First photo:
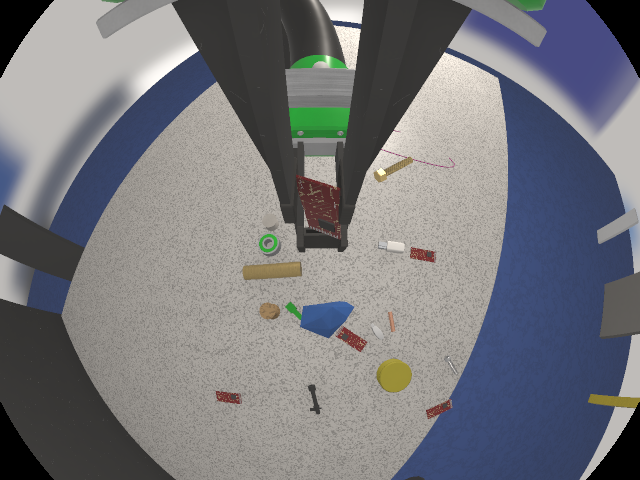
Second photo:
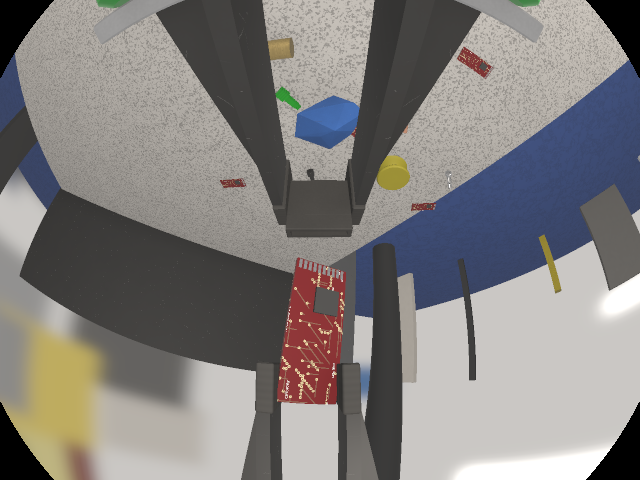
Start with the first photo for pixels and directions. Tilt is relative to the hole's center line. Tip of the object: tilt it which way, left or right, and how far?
6.3° to the left
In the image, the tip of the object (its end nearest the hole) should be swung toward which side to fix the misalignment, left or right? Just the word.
left
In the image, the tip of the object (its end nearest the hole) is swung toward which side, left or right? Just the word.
right
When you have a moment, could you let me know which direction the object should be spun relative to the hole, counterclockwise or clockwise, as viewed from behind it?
Counterclockwise
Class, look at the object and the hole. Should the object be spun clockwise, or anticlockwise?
anticlockwise
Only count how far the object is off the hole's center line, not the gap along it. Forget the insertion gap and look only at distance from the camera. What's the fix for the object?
Move it away from the camera.
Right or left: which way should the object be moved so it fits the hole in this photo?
left
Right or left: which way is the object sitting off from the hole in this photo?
right
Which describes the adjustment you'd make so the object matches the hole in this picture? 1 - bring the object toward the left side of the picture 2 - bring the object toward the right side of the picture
1
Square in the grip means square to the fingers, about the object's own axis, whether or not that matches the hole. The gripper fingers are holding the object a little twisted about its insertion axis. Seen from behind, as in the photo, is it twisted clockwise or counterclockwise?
Clockwise
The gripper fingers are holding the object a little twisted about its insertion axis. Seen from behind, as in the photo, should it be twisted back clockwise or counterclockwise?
Counterclockwise
